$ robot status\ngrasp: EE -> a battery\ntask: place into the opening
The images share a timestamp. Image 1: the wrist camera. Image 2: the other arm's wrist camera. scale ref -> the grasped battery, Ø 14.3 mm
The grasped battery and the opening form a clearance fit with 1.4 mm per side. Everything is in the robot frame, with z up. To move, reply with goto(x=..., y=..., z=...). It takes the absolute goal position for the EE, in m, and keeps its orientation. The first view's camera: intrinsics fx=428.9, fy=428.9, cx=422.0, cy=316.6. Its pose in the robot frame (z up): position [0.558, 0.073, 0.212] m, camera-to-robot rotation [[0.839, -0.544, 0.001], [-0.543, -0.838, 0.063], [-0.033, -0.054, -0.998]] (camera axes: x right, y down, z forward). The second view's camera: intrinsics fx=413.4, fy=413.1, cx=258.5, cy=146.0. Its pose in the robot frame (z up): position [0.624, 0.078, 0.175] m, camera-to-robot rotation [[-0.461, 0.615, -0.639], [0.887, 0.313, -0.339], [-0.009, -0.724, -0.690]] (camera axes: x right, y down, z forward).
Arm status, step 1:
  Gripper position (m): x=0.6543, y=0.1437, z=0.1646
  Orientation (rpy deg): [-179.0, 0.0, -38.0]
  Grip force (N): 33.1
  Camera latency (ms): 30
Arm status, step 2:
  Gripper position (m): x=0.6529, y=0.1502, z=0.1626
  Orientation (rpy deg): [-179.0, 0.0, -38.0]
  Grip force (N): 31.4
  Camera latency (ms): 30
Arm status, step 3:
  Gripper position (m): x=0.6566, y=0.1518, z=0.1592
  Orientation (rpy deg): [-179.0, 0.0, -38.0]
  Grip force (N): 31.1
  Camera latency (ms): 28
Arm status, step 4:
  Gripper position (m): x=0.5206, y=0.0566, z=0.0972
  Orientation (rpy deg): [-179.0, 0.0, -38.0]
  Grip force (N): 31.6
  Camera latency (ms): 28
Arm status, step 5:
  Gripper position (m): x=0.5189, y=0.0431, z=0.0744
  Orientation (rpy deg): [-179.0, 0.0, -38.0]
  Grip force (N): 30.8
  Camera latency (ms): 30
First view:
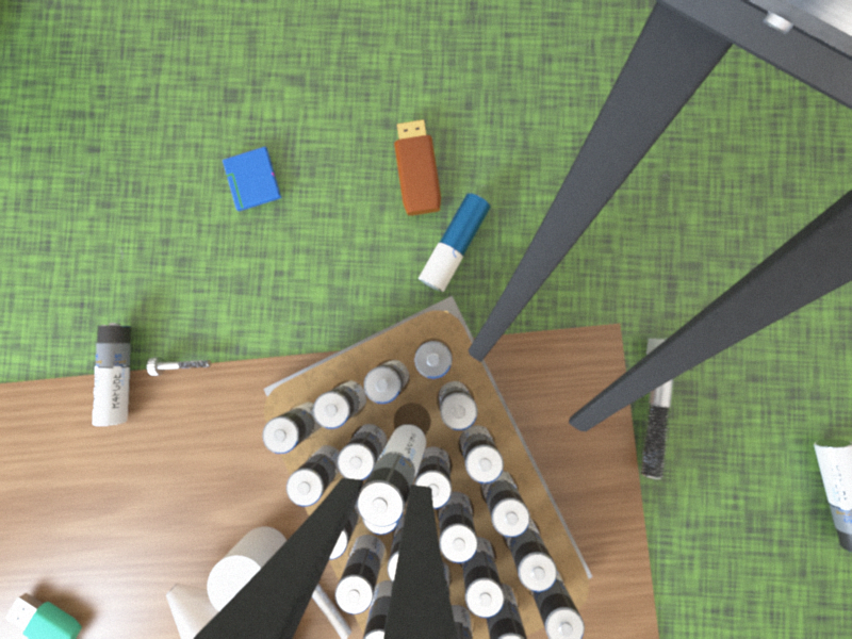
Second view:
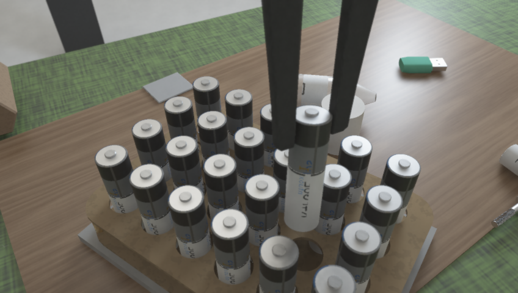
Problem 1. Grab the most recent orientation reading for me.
[-179.0, 0.0, -38.0]
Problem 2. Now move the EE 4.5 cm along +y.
goto(x=0.5189, y=0.0881, z=0.0744)
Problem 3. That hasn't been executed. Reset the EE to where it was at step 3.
goto(x=0.6566, y=0.1518, z=0.1592)
